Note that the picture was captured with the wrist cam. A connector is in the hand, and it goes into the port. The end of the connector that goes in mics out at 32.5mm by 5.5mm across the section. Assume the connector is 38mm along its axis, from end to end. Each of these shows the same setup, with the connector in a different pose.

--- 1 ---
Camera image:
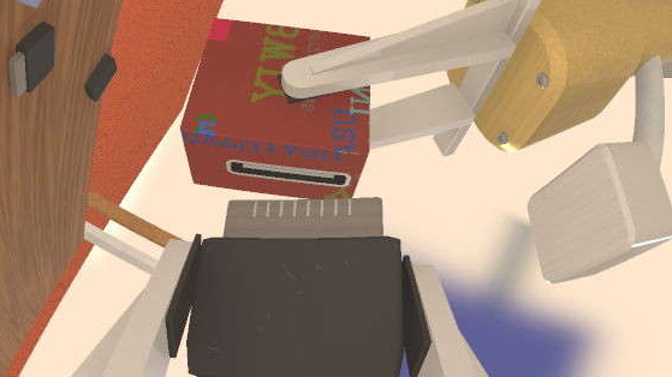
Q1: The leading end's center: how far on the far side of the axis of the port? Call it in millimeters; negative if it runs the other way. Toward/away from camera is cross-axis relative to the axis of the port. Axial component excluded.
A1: -27
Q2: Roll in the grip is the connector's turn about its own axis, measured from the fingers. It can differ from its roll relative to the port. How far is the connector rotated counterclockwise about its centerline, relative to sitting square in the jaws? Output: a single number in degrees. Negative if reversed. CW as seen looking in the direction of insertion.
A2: 14
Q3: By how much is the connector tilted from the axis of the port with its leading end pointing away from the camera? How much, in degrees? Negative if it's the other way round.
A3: 1

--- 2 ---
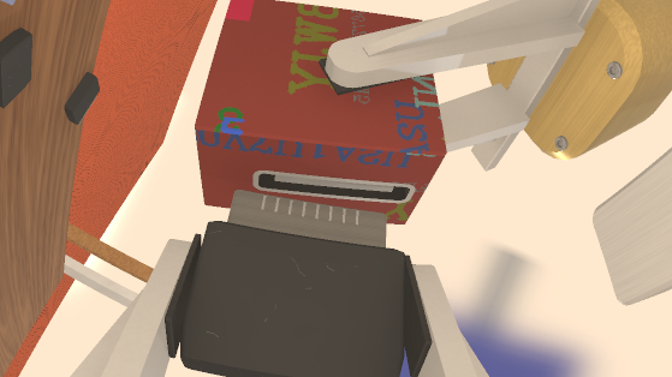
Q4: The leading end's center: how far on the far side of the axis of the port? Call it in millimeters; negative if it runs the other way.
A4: 1
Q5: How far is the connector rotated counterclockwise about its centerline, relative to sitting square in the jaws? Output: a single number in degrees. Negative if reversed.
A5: -2
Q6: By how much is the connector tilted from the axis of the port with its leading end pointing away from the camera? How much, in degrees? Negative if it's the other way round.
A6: 4

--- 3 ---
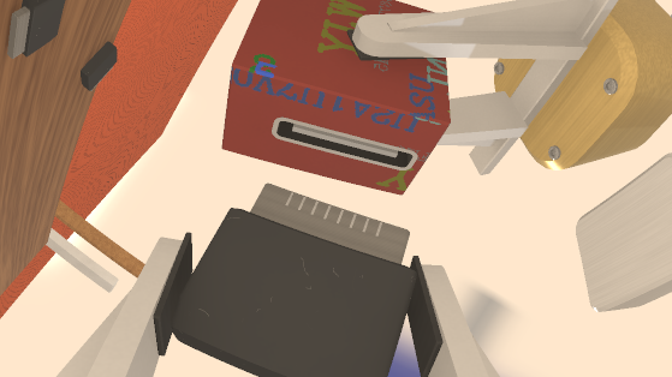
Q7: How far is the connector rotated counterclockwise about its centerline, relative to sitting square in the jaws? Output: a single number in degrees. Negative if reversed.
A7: 2
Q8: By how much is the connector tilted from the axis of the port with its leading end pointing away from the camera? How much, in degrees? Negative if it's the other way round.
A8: 2

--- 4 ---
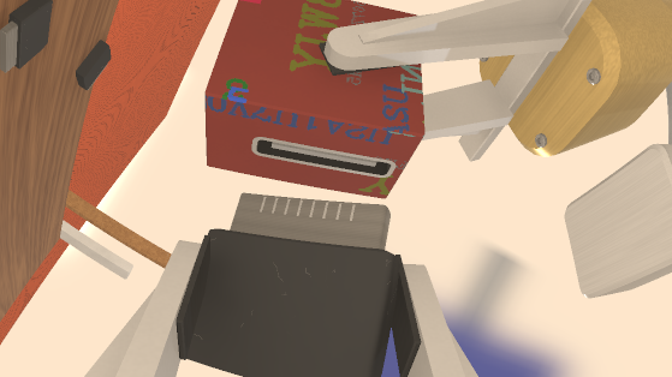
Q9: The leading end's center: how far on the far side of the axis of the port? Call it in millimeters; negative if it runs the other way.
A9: -9
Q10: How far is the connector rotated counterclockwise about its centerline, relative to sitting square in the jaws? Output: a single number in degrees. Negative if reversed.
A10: 24
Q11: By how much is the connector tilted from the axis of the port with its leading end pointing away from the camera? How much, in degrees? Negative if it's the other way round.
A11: -7

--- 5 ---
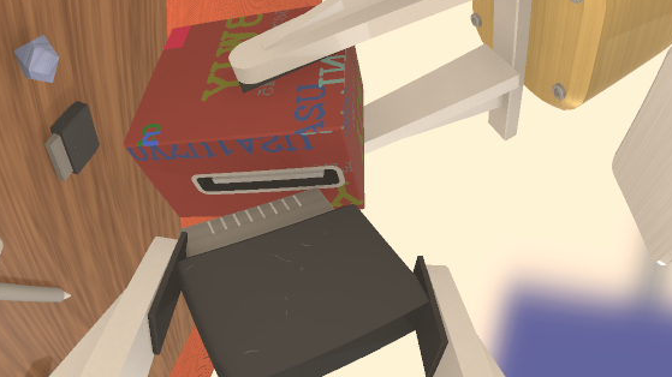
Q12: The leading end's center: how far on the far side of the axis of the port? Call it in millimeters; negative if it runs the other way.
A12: 1
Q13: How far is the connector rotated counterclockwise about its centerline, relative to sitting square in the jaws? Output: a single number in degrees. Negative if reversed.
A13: 4
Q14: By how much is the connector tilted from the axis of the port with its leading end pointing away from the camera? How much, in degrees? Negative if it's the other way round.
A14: 17
